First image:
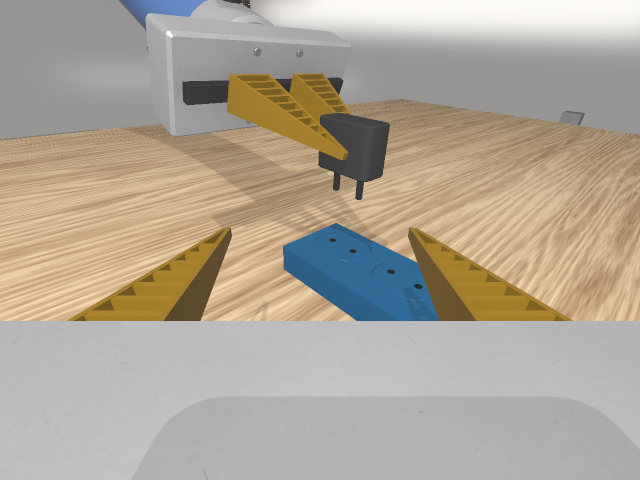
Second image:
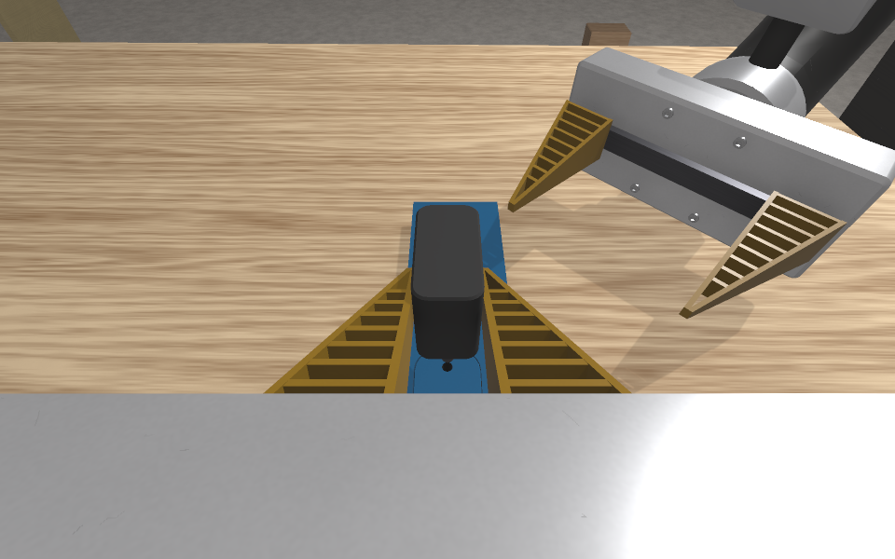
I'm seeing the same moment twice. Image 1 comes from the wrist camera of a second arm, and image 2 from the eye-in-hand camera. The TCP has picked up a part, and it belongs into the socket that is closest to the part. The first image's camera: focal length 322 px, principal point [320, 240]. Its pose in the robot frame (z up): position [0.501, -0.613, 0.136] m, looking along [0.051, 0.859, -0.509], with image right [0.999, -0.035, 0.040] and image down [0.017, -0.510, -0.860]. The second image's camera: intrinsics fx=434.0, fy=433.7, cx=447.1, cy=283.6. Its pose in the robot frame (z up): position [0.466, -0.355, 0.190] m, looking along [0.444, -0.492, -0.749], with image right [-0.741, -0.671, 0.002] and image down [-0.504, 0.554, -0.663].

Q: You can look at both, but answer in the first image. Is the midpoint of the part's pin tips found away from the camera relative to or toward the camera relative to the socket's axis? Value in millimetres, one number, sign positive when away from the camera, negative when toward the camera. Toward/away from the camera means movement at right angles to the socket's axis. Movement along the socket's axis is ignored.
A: 0
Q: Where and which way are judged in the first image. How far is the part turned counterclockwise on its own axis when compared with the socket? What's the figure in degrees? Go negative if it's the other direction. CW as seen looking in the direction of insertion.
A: 0.0
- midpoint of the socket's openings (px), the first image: [342, 245]
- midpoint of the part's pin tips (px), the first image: [347, 194]
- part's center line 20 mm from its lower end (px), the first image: [349, 163]
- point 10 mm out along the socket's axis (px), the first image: [343, 232]
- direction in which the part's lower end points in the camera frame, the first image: [-0.04, 0.86, 0.51]
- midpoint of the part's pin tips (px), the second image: [447, 335]
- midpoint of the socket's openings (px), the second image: [447, 386]
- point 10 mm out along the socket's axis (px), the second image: [447, 374]
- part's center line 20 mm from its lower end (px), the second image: [447, 301]
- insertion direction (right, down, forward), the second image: [0.00, 0.66, 0.75]
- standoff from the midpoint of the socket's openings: 38 mm
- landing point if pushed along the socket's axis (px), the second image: [447, 386]
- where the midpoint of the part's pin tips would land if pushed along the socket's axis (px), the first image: [342, 245]
